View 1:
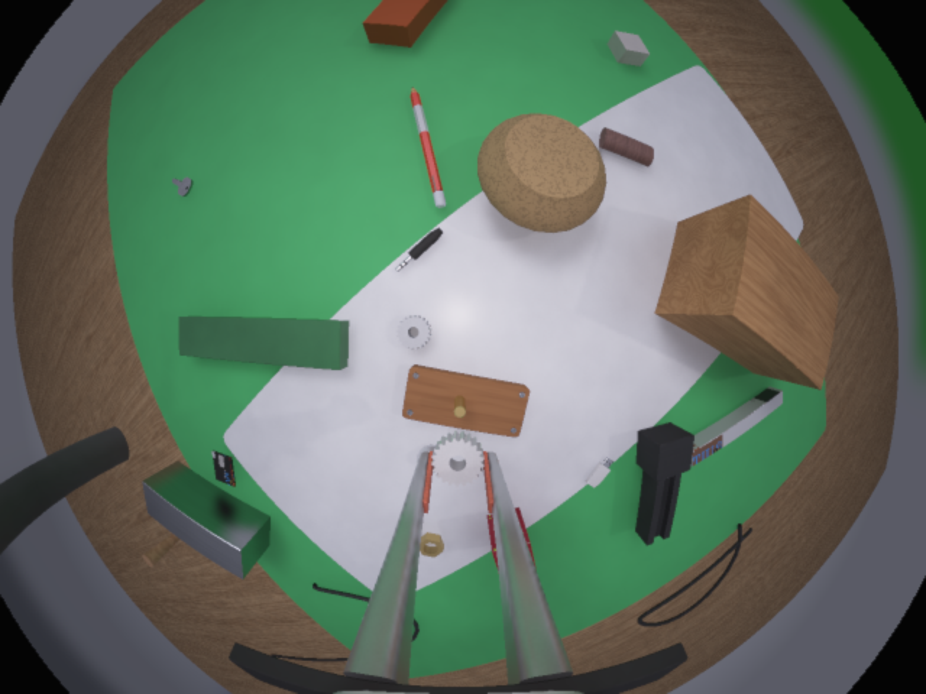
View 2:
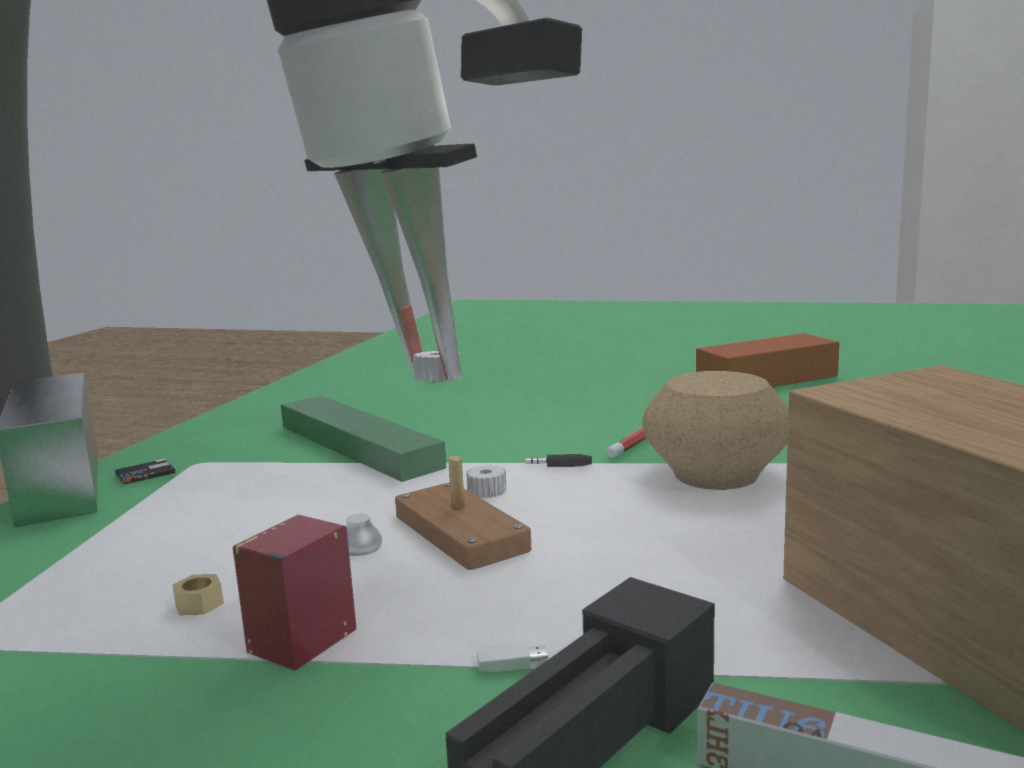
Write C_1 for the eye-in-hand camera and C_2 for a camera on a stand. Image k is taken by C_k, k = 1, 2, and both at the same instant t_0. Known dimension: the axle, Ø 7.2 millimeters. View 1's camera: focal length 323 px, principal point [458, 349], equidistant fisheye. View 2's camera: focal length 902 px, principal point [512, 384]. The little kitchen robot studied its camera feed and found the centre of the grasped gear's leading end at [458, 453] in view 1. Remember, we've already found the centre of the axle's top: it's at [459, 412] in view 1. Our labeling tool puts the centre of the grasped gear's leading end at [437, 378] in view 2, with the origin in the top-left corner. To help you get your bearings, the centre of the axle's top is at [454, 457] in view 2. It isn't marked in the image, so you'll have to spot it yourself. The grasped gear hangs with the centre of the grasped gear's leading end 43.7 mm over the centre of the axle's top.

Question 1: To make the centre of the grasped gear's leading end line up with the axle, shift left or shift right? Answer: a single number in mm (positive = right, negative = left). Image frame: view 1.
1
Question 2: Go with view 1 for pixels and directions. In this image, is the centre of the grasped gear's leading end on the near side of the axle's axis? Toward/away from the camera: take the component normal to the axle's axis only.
no
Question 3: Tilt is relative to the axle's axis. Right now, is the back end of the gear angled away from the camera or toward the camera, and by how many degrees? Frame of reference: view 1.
Toward the camera, 4.0 degrees
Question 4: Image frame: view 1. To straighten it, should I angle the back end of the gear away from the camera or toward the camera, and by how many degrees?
Away from the camera, 4.0 degrees
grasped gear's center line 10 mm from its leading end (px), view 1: [457, 461]
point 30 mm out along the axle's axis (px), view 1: [460, 429]
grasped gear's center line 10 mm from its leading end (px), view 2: [436, 358]
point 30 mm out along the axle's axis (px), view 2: [451, 401]
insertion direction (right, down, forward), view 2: [0.05, 0.97, 0.25]
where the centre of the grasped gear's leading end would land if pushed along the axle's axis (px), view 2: [442, 461]
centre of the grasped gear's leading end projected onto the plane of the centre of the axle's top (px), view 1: [458, 423]
